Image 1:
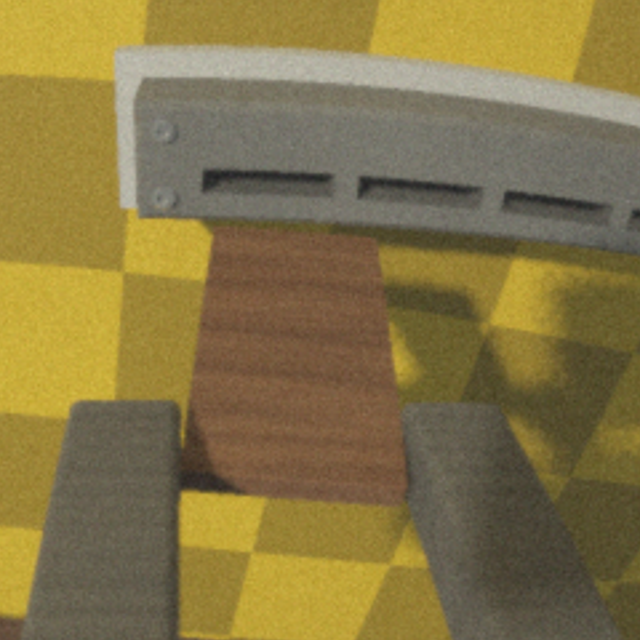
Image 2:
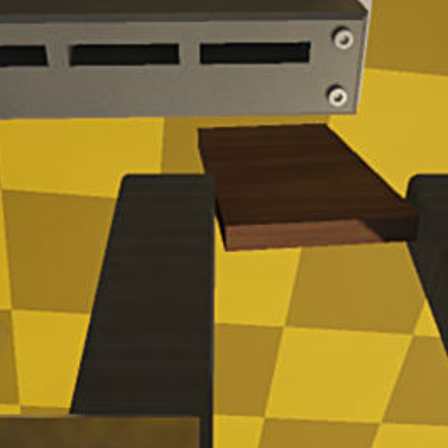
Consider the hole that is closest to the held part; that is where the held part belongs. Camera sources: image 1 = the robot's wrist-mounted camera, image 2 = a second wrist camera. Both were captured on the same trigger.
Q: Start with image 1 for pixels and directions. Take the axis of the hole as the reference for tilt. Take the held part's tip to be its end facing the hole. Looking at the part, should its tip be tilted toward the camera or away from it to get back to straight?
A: away

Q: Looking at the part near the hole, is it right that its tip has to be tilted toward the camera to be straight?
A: No

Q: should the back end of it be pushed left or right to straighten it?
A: right

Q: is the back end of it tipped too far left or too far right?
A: left

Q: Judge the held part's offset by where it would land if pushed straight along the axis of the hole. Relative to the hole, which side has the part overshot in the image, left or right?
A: Right

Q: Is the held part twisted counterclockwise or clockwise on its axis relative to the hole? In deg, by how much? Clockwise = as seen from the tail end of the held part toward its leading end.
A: 0°

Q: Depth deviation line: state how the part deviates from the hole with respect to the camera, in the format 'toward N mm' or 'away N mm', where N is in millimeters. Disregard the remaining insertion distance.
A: toward 3.6 mm

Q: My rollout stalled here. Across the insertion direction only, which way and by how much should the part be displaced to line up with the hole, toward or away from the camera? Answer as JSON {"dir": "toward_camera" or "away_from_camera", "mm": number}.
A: {"dir": "away_from_camera", "mm": 3.6}
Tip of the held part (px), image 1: (294, 240)
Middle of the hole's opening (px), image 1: (268, 183)
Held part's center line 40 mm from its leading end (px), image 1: (293, 447)
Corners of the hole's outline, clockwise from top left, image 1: (202, 169), (335, 174), (333, 198), (201, 193)
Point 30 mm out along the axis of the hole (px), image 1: (280, 249)
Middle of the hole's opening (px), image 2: (255, 53)
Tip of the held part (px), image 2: (261, 134)
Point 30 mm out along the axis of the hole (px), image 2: (267, 102)
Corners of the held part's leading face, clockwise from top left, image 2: (197, 127), (325, 122), (324, 141), (197, 146)
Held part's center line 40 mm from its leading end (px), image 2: (312, 215)
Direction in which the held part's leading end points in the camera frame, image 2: [-0.10, -0.41, 0.91]
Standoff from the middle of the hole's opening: 35.3 mm
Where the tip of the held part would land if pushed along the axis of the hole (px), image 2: (248, 70)
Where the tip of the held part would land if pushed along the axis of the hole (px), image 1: (277, 163)

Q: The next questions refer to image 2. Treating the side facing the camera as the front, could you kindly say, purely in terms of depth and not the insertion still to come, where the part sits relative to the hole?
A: Behind it

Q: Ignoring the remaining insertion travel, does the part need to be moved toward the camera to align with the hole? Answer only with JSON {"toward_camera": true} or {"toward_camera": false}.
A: {"toward_camera": true}
